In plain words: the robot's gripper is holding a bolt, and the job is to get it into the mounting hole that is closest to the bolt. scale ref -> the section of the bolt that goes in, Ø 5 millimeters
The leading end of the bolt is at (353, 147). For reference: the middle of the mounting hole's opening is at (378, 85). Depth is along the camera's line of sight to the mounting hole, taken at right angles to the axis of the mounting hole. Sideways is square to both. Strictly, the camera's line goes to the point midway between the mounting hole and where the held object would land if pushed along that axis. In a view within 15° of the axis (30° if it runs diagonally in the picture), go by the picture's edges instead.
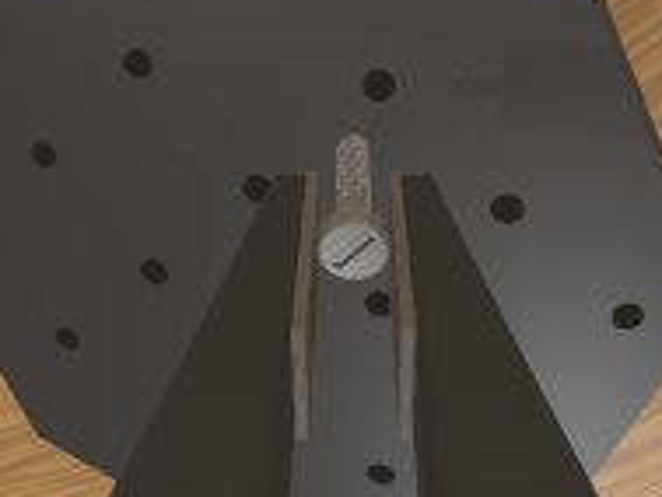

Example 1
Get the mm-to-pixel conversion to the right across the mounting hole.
5.4
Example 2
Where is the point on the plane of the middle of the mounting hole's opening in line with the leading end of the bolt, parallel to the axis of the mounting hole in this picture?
(390, 86)
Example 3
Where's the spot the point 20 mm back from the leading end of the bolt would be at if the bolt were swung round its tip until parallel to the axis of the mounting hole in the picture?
(320, 202)
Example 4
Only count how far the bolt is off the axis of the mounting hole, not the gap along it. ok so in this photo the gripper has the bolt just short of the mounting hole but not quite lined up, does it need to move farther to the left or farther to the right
farther to the left
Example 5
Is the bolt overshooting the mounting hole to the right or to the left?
right
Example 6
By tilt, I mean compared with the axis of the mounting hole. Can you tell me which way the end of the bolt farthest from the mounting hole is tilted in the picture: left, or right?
Right
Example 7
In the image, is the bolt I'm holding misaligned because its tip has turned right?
No
